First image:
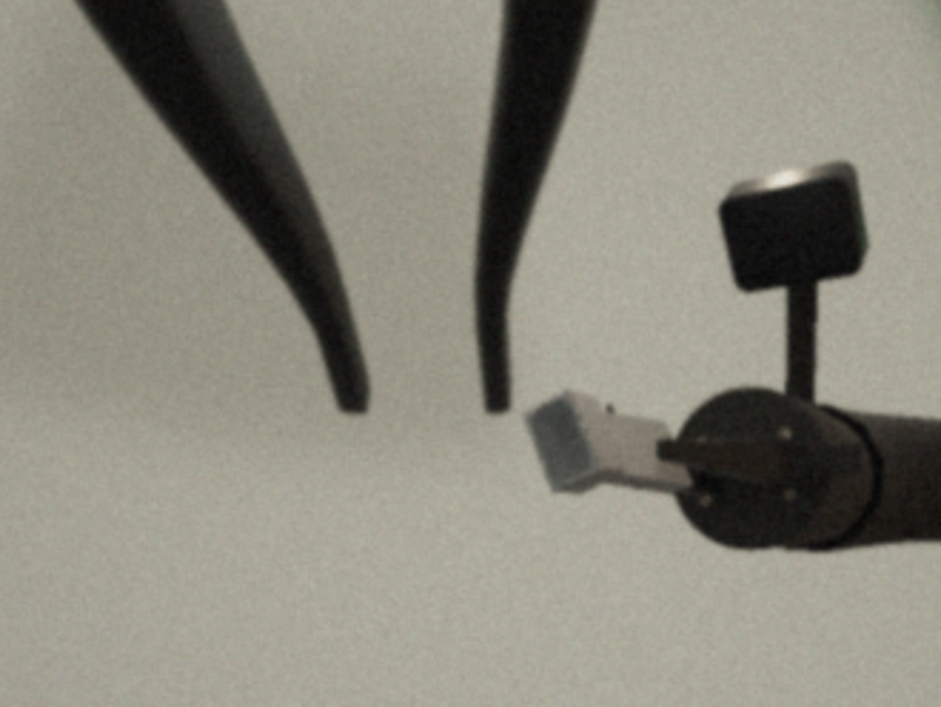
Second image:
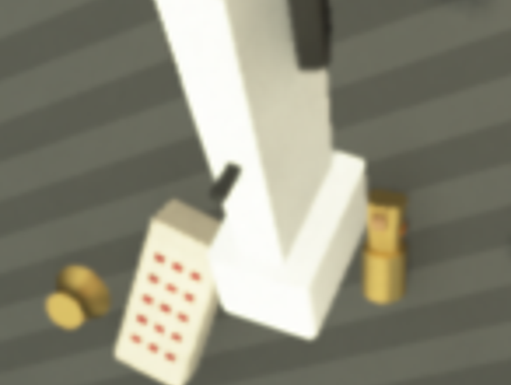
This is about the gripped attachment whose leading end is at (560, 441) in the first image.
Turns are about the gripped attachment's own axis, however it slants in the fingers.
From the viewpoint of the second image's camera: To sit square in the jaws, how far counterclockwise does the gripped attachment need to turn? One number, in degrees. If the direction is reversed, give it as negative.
+20
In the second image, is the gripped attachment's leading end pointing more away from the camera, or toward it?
away
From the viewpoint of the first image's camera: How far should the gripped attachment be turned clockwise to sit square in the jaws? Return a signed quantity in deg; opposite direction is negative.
+20
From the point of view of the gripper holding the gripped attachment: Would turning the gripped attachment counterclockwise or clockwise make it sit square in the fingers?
counterclockwise
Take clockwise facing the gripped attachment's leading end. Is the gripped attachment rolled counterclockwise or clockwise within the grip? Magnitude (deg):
20 degrees counterclockwise
